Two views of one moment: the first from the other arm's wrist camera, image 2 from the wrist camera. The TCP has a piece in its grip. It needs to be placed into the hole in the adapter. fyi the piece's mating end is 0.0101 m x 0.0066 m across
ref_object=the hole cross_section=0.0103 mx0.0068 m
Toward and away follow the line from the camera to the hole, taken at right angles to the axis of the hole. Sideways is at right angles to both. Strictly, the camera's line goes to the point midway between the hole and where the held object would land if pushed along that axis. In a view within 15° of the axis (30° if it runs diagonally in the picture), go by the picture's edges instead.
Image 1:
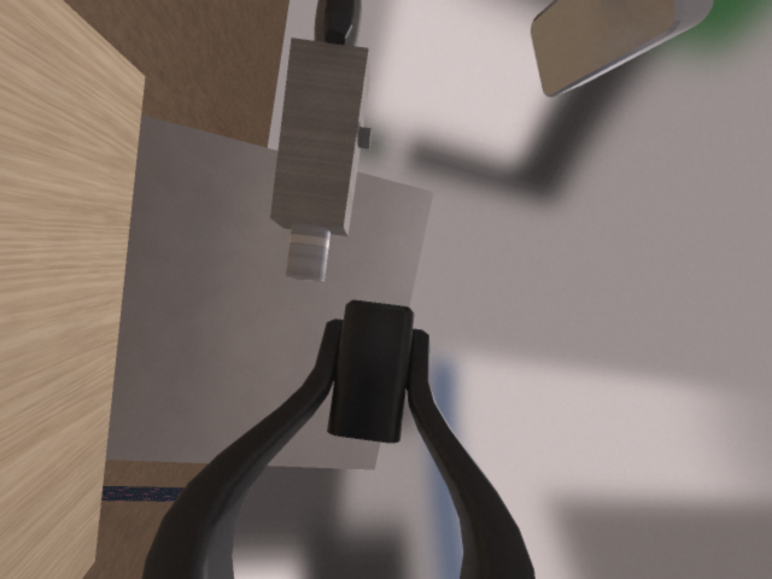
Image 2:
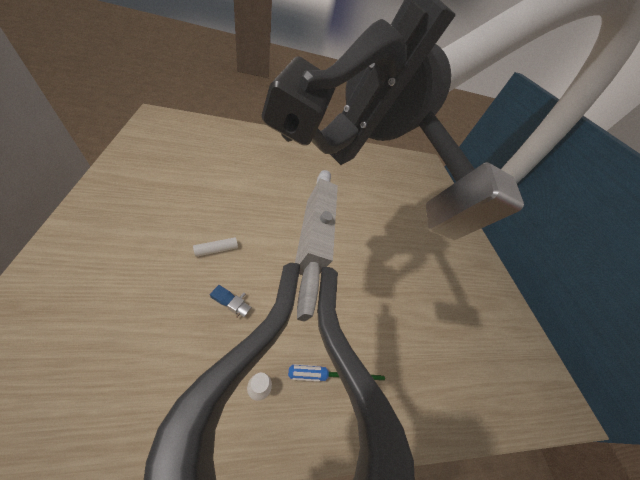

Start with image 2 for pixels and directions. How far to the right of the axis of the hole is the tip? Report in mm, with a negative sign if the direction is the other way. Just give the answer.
+26.9

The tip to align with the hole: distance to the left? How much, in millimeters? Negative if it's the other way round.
+26.9

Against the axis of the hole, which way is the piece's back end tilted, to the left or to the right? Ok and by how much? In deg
right, 6 degrees

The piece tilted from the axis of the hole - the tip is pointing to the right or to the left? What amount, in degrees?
left, 6 degrees

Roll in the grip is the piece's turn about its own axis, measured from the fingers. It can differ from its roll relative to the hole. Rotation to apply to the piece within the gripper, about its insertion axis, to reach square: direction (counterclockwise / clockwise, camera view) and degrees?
counterclockwise, 20°

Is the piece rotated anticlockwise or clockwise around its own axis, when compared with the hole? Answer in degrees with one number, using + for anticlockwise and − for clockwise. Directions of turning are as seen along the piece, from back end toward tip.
+2

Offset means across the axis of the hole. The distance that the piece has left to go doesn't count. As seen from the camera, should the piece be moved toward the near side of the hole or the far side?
near

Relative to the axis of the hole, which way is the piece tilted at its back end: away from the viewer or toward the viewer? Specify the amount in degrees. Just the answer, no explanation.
away, 1 degree

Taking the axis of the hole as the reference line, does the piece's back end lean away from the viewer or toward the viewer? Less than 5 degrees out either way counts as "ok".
ok

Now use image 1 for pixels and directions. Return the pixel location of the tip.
(304, 279)

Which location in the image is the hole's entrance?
(373, 305)

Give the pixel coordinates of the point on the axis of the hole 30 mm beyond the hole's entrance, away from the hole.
(384, 225)

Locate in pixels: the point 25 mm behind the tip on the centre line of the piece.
(317, 186)

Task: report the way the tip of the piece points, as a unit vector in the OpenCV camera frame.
[-0.12, 0.99, -0.04]

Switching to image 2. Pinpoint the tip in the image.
(324, 176)

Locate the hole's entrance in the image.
(291, 123)

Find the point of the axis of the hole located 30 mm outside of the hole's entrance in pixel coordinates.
(271, 156)

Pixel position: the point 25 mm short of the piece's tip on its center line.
(319, 208)

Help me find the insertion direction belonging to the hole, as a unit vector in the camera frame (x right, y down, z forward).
[0.20, -0.76, 0.62]

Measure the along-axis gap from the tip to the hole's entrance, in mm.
1.8 mm

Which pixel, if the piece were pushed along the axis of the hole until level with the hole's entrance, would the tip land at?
(324, 174)

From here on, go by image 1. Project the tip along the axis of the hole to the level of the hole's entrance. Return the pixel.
(303, 286)

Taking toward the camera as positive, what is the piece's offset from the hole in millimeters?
24.8 mm
